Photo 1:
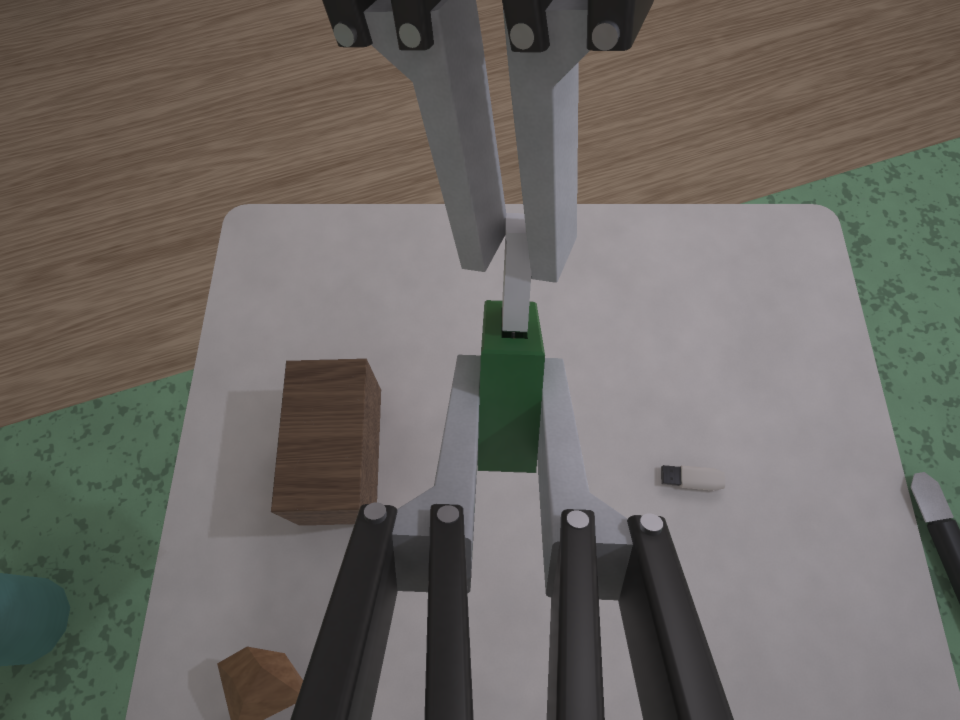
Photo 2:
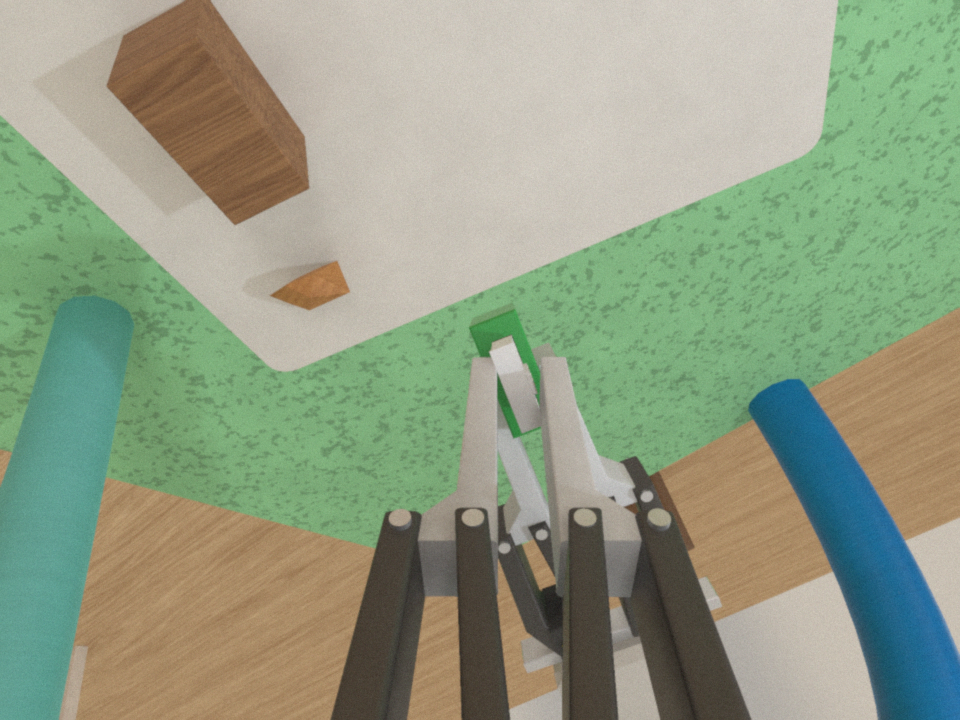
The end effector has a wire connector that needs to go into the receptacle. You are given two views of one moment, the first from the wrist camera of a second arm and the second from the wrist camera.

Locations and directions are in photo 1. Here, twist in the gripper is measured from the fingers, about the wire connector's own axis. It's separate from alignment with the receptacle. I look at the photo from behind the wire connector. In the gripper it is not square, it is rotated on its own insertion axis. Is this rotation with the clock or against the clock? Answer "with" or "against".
against
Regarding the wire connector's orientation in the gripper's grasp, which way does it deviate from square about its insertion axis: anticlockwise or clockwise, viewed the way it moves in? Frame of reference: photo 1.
Anticlockwise
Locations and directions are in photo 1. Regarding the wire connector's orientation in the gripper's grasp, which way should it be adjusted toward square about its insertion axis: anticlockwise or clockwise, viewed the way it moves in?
Clockwise
